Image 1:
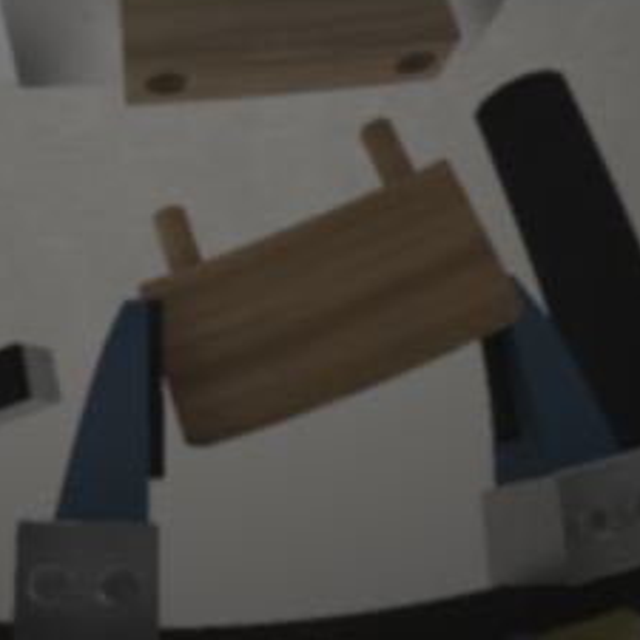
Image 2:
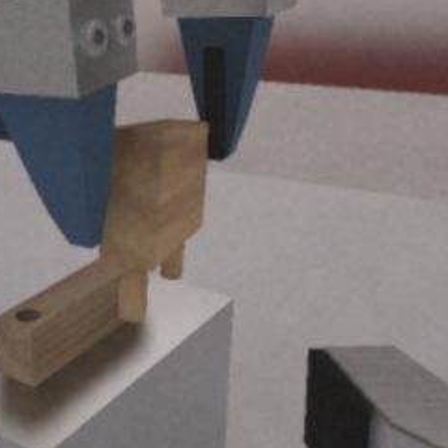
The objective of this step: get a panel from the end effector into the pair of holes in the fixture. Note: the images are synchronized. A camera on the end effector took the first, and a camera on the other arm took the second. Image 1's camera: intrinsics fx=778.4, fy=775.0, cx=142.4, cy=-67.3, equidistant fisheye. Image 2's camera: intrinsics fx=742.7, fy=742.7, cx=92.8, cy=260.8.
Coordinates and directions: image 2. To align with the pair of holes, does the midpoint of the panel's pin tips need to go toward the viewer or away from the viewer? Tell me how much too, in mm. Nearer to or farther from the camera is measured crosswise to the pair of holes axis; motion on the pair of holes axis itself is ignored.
away, 14 mm
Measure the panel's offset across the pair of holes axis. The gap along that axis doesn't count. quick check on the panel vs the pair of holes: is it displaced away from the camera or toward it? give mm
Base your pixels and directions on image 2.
toward the camera, 14 mm
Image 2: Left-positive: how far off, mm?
-19 mm
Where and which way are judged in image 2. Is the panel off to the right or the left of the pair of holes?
It's off to the right.
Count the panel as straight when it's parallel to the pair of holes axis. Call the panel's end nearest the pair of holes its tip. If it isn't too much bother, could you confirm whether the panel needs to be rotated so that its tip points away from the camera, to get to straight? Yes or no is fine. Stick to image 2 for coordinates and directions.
Yes
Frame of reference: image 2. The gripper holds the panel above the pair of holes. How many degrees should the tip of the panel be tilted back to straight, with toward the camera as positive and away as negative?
-11°
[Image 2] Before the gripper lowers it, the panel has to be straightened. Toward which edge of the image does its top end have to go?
Left
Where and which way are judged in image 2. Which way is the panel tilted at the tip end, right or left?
Left
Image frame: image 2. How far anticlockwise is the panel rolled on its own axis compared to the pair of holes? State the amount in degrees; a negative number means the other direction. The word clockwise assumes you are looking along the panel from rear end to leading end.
18
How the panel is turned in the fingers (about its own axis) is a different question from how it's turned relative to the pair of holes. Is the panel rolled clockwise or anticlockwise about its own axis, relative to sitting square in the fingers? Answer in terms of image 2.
anticlockwise
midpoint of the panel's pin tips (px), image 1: [271, 170]
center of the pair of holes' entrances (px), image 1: [295, 75]
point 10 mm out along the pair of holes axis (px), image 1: [308, 137]
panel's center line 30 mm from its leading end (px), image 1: [337, 333]
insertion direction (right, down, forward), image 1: [-0.07, -0.75, 0.66]
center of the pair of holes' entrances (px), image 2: [76, 285]
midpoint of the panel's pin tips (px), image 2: [153, 295]
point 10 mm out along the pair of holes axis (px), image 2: [74, 249]
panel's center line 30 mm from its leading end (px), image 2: [162, 167]
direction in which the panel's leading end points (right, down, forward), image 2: [-0.05, 0.97, 0.24]
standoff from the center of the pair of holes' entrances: 4 mm
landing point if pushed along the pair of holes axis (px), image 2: [153, 311]
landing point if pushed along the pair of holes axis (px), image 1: [267, 147]
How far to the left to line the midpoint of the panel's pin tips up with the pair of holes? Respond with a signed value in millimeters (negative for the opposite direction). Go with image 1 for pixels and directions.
-6
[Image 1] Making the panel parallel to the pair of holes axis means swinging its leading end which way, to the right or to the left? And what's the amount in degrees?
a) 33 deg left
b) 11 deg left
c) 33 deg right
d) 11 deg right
d
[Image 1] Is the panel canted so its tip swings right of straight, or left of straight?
Left
